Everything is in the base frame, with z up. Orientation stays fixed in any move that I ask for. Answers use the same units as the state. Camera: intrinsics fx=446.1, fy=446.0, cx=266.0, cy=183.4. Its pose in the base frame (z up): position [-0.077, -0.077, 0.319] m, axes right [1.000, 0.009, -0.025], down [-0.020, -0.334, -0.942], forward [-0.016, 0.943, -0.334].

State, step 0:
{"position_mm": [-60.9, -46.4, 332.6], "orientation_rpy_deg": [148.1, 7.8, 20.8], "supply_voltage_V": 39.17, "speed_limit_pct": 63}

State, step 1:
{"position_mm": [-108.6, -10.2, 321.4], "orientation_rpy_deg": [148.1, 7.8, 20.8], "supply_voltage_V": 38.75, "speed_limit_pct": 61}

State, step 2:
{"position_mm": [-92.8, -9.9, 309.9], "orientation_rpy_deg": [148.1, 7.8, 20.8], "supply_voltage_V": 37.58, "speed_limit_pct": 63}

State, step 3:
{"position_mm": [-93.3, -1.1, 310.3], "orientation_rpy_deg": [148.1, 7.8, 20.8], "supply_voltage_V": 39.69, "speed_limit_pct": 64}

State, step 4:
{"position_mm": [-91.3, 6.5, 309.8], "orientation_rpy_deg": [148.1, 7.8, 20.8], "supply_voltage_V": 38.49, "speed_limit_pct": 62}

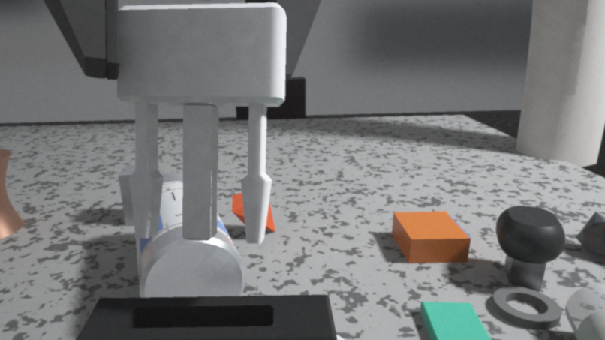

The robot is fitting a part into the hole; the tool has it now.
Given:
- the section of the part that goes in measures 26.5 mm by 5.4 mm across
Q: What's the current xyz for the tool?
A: [-91.3, 6.5, 309.8]
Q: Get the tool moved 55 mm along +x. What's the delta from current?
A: [55.0, 0.0, 0.0]
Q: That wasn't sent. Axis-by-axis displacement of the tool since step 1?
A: [17.3, 16.7, -11.6]
